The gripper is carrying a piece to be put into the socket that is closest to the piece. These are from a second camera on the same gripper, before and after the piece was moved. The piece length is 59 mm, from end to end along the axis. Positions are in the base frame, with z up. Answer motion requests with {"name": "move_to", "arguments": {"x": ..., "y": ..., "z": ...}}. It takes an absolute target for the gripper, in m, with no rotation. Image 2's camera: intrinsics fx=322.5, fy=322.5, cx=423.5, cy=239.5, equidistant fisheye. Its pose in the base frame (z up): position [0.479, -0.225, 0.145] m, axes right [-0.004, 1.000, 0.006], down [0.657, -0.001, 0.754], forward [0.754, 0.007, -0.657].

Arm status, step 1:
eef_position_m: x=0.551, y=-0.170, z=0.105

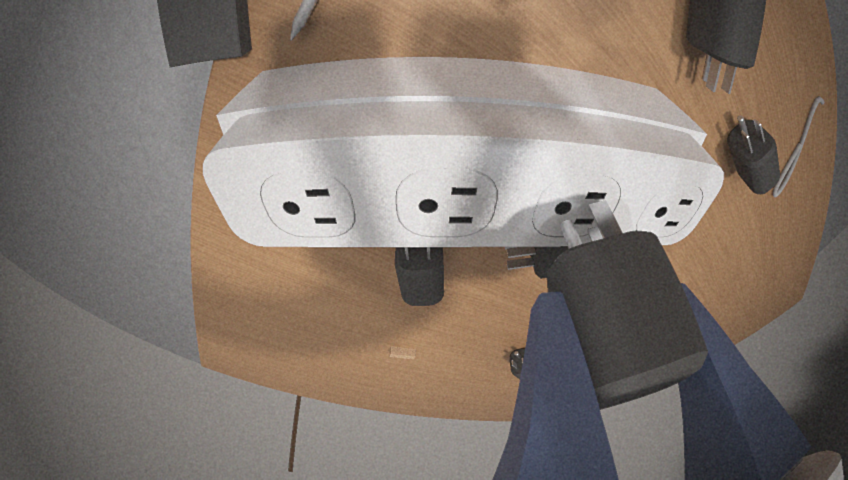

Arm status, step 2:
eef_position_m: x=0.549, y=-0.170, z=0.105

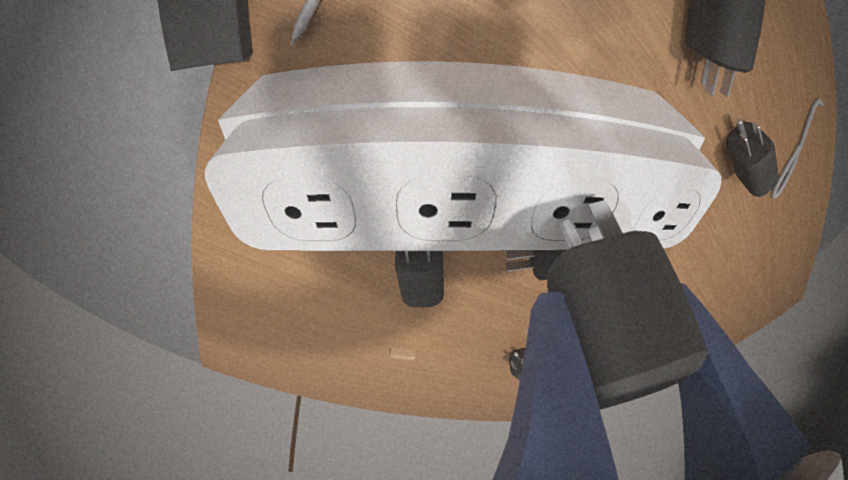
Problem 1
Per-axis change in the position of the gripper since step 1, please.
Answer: x=-0.002, y=0.000, z=0.000
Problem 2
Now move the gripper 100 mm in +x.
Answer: {"name": "move_to", "arguments": {"x": 0.649, "y": -0.170, "z": 0.105}}
